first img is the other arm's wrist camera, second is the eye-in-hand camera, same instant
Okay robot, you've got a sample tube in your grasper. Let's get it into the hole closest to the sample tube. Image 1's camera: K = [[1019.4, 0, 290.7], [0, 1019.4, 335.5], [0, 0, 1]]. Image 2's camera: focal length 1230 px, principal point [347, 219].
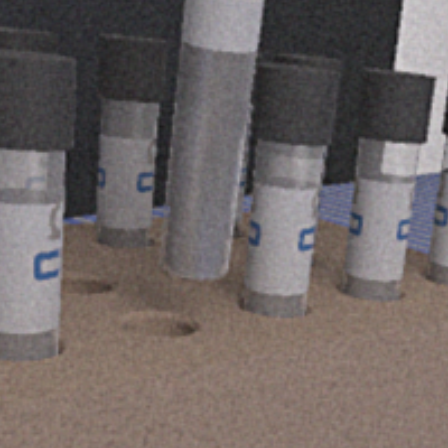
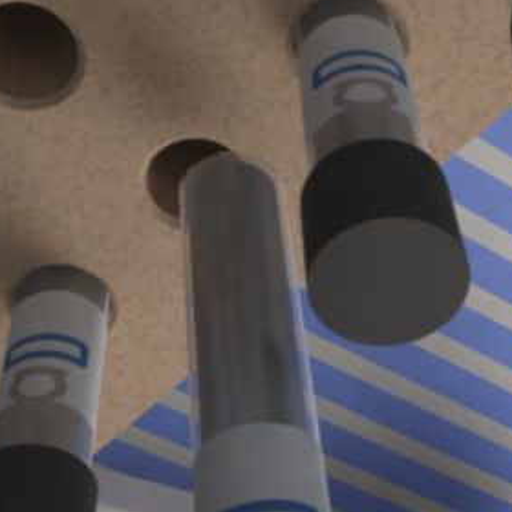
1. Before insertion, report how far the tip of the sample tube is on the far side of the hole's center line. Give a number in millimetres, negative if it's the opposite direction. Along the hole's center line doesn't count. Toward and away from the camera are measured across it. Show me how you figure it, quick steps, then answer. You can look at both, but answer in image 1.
Image 1: tip at [193, 270], hole at [158, 323]
Image 2: tip at [231, 187], hole at [196, 185]
Let g be the gap along the axis, d the offset away from image 1's camera, and s the offset to the right in image 1
s ≈ 6.1 mm
In image 1 it looks 11.2 mm out along the axis: 0.95 g + 0.31 d = 11.2
In image 2 it looks 0.2 mm out along the axis: 0.56 g - 0.8 d - 0.19 s = 0.2
Solving: g = 10.0 mm, d = 5.3 mm
Final answer: 5.3

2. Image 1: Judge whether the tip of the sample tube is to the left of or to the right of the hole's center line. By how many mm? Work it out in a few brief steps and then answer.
Tip at [193, 270], hole at [158, 323]
Gap along the axis ≈ 10.1 mm
Pushed straight in, it lands at [189, 317]
Its miss has a component of 30.0 px right
Scale that way ≈ 4.96 px/mm
Offset = 30.0 / 4.96 = 6.0 mm
Final answer: 6.0 mm right

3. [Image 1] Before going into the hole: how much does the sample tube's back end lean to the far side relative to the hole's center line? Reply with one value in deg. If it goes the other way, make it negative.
-7
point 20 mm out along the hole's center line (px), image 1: [165, 225]
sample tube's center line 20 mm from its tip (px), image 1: [204, 175]
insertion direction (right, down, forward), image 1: [-0.10, 0.94, 0.31]
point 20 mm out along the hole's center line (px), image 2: [193, 271]
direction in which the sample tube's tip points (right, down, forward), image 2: [-0.13, -0.67, 0.73]
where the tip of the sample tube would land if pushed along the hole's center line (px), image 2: [230, 147]
